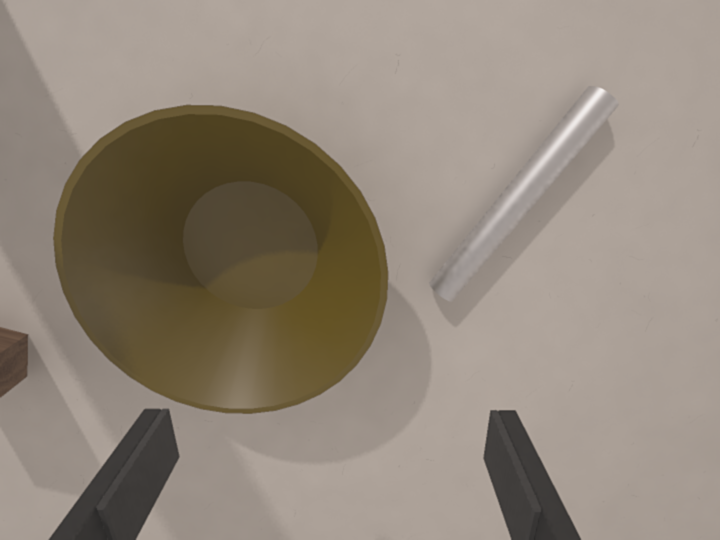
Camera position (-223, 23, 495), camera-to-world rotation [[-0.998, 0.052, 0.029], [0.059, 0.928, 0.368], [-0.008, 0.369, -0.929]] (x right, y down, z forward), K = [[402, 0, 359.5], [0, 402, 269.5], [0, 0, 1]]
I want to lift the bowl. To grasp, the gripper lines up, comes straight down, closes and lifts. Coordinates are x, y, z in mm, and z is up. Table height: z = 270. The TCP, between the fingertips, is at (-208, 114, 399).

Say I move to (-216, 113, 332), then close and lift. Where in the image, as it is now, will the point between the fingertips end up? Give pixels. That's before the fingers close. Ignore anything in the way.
(358, 321)

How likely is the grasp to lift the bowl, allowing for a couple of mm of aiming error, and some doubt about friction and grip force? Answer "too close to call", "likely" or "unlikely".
unlikely
